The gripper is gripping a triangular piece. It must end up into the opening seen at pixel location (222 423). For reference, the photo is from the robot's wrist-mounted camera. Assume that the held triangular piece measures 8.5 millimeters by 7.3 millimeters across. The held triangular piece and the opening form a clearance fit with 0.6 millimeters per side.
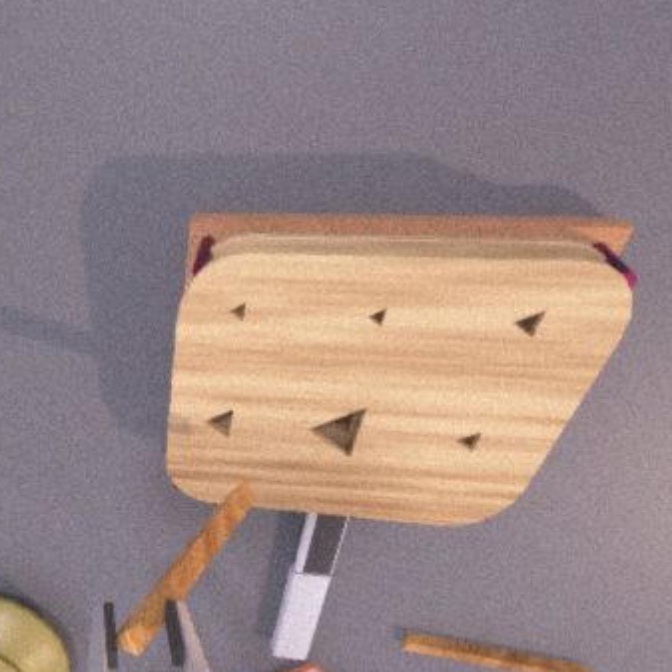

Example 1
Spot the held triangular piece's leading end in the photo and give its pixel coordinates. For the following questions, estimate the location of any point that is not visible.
(245,489)

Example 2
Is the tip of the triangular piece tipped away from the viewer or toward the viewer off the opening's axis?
away

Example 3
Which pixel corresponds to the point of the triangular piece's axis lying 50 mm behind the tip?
(172,582)

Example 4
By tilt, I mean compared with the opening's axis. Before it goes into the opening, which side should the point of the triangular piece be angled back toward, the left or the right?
It should be angled back toward the left.

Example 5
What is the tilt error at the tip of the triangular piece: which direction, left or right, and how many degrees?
Right, 20°

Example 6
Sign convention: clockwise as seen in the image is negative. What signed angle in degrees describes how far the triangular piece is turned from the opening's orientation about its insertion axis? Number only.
27

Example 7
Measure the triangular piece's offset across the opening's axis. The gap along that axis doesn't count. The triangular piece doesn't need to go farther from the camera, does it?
No, it doesn't.

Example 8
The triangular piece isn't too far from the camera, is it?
Yes, it is.

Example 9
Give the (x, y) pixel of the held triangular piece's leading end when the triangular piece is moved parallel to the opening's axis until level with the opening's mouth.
(248,449)

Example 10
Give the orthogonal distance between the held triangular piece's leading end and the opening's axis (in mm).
13.5 mm
